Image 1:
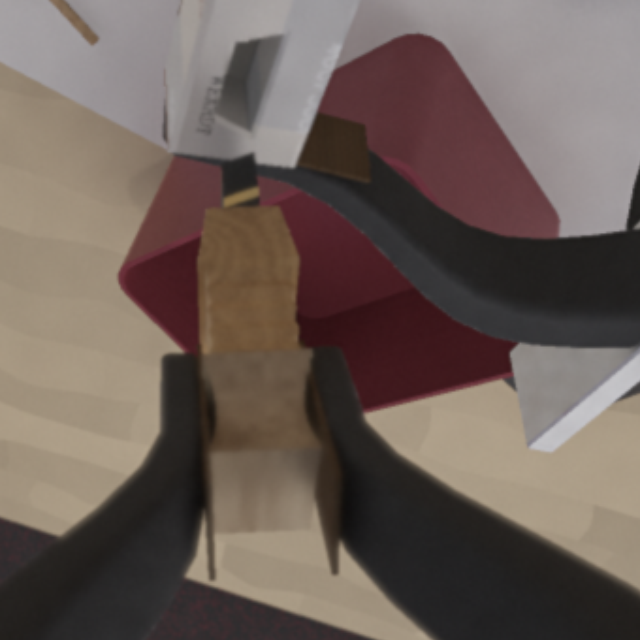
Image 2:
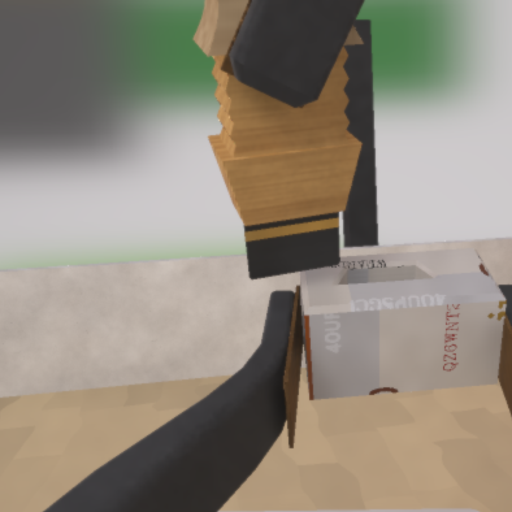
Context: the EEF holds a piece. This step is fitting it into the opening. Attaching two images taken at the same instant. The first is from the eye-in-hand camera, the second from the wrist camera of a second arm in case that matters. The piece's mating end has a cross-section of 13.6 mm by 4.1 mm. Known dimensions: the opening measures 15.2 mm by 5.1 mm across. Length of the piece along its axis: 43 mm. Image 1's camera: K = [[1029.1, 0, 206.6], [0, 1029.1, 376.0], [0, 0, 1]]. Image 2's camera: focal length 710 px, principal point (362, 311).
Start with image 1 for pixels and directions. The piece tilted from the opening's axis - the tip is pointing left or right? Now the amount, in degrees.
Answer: 0.0°

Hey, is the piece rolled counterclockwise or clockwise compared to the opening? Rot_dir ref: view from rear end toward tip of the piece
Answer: counterclockwise

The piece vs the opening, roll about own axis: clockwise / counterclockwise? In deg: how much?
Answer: counterclockwise, 12.8°

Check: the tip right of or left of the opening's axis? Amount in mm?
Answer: left, 2.2 mm

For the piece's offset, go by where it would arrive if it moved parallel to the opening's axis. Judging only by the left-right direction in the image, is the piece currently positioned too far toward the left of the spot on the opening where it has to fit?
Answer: Yes

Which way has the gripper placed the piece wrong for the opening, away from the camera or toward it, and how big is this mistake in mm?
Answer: Away from the camera, 14.0 mm.

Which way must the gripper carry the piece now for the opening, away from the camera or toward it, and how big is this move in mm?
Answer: Toward the camera, 14.0 mm.
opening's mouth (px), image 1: (246, 85)
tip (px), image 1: (237, 189)
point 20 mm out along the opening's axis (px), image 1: (258, 213)
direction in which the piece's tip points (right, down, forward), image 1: [-0.05, -0.84, 0.54]
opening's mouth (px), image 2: (384, 271)
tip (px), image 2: (292, 266)
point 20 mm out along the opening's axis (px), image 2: (384, 144)
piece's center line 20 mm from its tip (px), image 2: (282, 132)
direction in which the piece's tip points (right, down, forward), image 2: [0.01, 0.86, 0.52]
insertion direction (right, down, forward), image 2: [0.01, 0.86, 0.52]
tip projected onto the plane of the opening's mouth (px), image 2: (293, 284)
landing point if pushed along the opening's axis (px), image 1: (235, 171)
